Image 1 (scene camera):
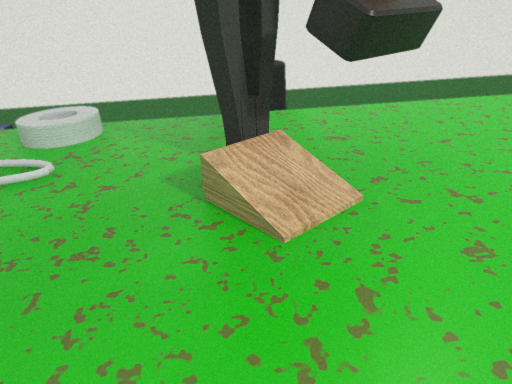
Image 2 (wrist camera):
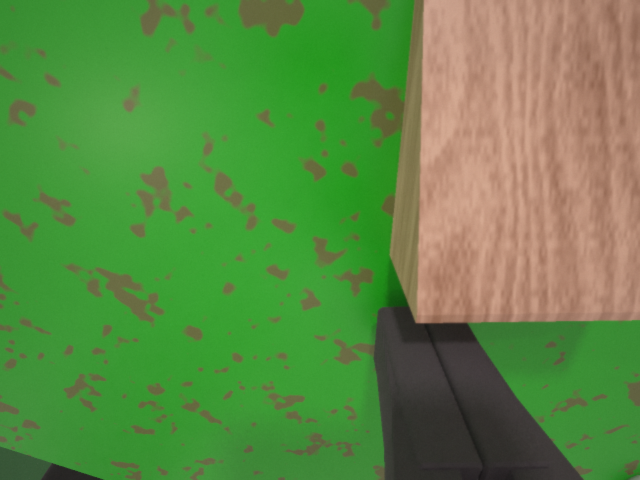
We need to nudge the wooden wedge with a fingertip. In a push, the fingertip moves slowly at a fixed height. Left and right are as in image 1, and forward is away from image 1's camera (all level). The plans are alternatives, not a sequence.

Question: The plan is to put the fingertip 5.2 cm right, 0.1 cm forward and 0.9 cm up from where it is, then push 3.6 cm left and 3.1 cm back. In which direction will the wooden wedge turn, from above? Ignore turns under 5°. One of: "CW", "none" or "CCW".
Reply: CCW

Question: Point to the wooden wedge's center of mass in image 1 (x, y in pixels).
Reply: (270, 179)

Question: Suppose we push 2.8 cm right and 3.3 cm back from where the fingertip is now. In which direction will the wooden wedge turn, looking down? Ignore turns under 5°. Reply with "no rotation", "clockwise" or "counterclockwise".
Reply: clockwise

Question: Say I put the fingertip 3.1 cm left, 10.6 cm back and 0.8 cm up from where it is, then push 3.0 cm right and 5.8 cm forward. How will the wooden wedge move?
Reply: It slides, and turns clockwise by about 10° (seen from above).

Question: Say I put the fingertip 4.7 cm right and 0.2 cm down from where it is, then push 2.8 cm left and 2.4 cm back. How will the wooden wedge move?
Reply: It slides, and turns counterclockwise by about 10° (seen from above).

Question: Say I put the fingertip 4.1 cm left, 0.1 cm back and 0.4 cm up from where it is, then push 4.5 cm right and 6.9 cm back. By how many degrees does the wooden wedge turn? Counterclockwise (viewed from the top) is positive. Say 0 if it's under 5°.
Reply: 41

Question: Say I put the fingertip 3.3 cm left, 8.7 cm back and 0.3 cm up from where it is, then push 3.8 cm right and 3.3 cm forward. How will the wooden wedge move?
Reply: It slides along with almost no turn.

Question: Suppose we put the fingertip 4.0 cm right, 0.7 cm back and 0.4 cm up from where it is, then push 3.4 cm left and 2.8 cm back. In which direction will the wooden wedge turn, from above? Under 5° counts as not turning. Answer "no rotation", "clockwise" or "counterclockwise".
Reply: counterclockwise
